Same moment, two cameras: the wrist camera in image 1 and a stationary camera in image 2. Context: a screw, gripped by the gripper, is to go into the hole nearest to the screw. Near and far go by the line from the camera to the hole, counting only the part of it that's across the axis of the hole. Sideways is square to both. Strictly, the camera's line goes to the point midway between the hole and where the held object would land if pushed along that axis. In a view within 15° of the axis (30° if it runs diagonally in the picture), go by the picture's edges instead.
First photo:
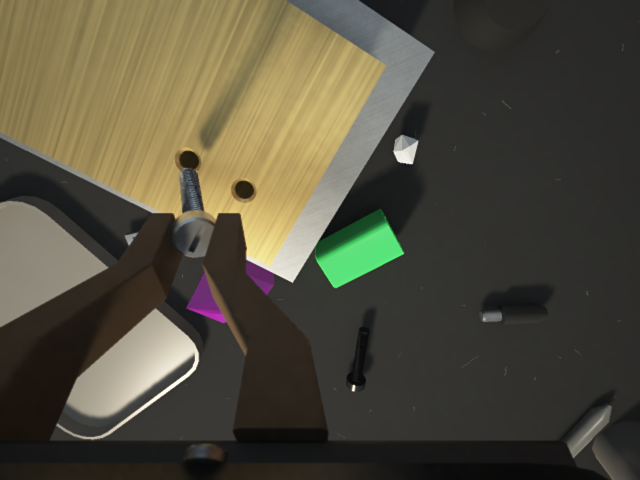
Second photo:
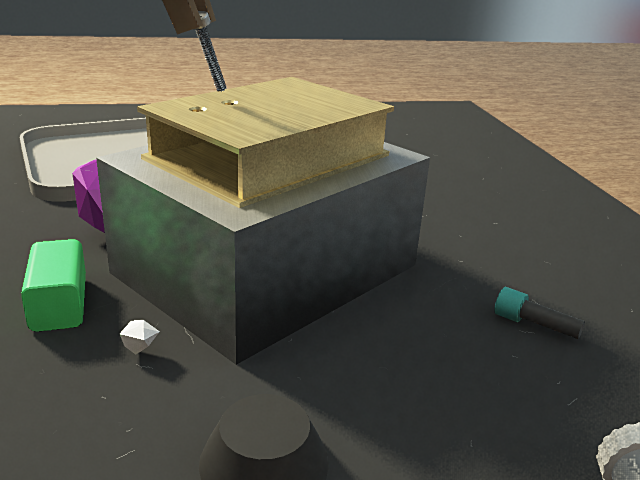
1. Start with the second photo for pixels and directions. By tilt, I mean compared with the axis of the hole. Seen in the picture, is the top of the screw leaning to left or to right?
left
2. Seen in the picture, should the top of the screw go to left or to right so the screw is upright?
right
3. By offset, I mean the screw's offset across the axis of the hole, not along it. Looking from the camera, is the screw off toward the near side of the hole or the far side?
Near side
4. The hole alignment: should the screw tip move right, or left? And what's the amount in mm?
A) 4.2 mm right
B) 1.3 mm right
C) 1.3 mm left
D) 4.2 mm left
A
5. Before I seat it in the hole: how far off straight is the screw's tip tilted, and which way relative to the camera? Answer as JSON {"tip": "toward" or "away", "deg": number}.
{"tip": "away", "deg": 15}
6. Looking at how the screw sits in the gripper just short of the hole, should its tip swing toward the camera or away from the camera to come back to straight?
Its tip should swing 15° toward the camera.
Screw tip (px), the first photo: (188, 175)
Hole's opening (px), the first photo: (188, 160)
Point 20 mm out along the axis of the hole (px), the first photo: (166, 173)
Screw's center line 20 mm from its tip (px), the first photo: (192, 200)
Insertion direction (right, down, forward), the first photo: [0.00, -0.36, 0.93]
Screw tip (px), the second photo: (221, 89)
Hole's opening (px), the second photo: (229, 102)
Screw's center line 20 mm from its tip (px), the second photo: (210, 56)
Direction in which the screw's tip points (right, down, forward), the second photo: [0.19, 0.70, 0.69]
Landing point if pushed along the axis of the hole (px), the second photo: (222, 102)
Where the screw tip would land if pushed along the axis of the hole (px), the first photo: (195, 171)
